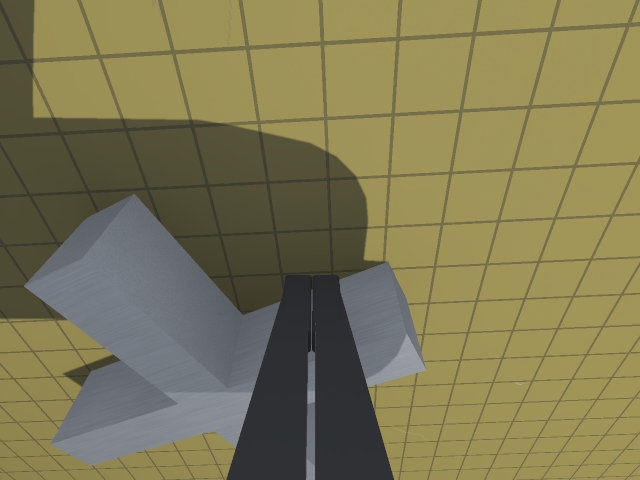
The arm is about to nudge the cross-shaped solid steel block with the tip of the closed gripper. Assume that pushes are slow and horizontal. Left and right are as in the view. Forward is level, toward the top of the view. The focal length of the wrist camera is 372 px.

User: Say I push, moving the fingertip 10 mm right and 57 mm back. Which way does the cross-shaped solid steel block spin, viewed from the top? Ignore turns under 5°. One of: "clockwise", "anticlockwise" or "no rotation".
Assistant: clockwise

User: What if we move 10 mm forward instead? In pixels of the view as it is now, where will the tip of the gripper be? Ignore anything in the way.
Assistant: (311, 259)

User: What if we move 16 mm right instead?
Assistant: (365, 284)

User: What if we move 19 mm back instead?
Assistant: (312, 326)

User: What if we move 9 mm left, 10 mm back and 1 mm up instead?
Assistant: (284, 311)
